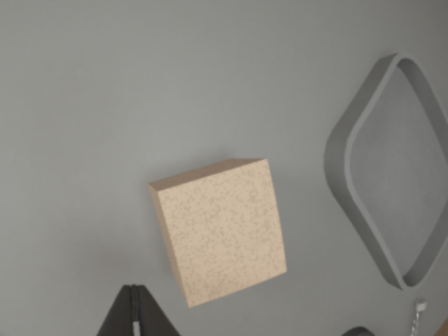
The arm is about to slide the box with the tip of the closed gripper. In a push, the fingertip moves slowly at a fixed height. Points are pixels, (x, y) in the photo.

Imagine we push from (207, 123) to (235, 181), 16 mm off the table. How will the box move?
It slides, and turns clockwise by about 25° (seen from above).
